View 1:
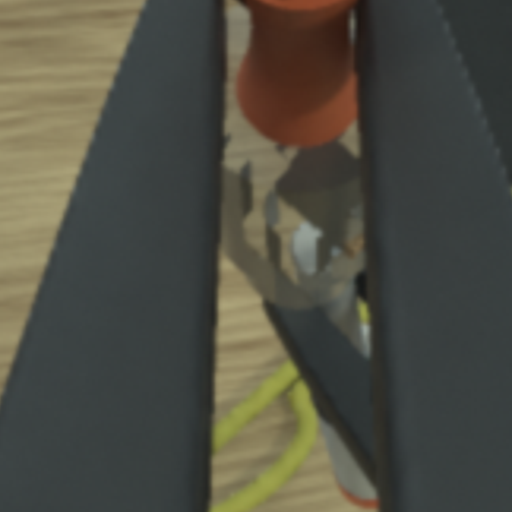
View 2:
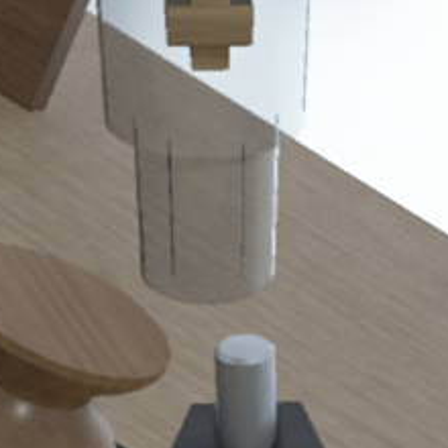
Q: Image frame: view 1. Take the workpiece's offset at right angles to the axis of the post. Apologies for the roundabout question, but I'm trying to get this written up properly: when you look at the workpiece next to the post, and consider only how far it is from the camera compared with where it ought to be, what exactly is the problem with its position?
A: It's too close to the camera
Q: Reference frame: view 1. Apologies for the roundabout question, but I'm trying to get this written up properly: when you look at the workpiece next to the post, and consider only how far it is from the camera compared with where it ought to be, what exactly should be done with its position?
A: Move it farther from the camera
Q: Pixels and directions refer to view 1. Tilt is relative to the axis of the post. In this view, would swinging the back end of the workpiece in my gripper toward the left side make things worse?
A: No
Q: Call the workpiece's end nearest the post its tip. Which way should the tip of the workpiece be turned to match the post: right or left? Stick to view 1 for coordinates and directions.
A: Right
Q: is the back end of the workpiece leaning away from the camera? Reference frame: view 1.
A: no
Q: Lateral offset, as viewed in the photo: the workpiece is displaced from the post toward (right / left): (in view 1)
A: Left
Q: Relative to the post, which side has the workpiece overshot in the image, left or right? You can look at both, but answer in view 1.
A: Left
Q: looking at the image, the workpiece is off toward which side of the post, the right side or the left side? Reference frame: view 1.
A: the left side
